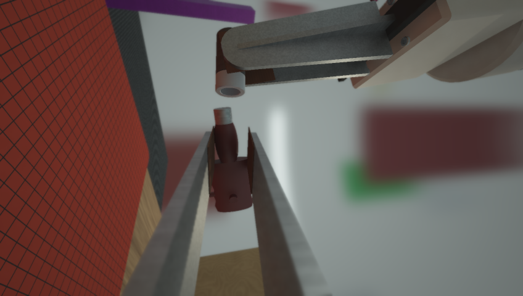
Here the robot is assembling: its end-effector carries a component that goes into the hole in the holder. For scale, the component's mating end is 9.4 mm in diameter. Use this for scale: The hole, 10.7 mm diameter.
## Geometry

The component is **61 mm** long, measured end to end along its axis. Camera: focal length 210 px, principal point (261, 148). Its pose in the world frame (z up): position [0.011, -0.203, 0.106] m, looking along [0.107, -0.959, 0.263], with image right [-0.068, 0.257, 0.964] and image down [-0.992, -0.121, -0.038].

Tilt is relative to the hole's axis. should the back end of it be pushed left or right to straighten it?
left
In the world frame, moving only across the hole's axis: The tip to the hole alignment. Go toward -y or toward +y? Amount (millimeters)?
2.4 mm -y
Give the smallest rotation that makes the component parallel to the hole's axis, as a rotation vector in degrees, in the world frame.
[1, -10, -24]
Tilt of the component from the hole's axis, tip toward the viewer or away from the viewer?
toward
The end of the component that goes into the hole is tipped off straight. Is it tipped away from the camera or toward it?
toward
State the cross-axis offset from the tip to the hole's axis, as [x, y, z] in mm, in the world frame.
[-0.4, -2.4, 4.4]
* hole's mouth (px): (230, 92)
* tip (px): (222, 108)
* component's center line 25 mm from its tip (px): (227, 152)
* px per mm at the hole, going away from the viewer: 0.7
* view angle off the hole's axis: 67°
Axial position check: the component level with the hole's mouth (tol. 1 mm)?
no
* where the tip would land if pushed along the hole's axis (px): (222, 89)
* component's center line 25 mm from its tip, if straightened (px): (221, 155)
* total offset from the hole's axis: 5.0 mm
